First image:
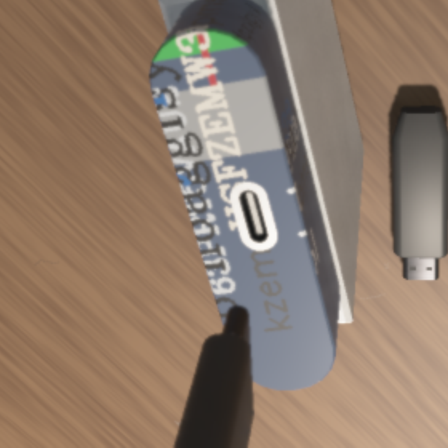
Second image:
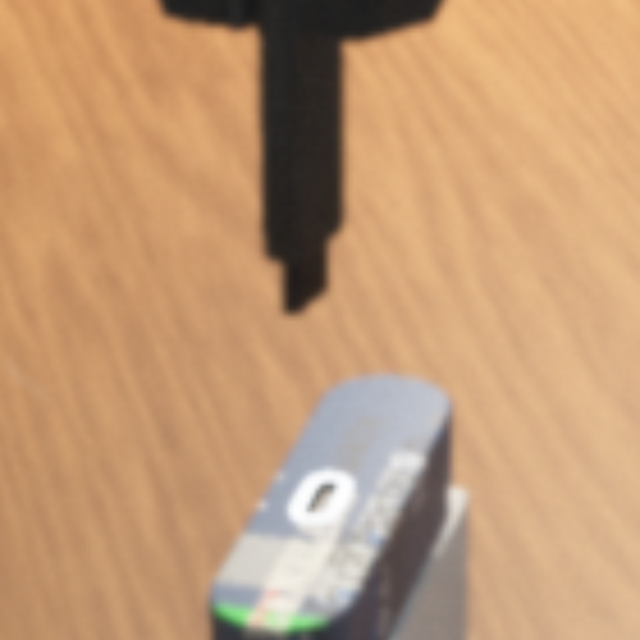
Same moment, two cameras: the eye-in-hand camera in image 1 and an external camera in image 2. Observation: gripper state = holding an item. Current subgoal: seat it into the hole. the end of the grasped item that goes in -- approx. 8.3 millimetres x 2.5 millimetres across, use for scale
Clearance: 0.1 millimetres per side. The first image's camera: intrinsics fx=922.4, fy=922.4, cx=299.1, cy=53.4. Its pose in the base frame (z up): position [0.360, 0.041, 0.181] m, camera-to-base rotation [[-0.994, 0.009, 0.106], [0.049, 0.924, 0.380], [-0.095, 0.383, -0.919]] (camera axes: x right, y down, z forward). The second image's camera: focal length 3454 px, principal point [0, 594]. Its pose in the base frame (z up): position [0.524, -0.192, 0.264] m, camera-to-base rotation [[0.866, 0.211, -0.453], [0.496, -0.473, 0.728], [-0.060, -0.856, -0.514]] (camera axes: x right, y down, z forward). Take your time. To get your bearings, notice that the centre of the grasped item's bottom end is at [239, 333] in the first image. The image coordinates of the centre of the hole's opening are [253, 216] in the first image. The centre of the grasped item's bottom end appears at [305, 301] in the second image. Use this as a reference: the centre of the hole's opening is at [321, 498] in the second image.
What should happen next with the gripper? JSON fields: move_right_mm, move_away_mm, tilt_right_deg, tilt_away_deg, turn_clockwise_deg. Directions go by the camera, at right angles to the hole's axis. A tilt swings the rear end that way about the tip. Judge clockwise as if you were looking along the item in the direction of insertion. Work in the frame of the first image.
{"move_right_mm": -1.8, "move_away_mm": 0.2, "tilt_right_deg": 0, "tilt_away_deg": 0, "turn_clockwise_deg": -12}
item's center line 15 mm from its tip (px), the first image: [215, 435]
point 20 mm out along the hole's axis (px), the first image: [229, 310]
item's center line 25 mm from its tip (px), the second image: [301, 84]
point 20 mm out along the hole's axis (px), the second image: [319, 336]
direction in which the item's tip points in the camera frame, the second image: [0.06, 0.86, 0.51]
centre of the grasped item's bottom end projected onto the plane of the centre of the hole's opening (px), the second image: [308, 493]
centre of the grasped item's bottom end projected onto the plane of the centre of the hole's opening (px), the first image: [266, 218]
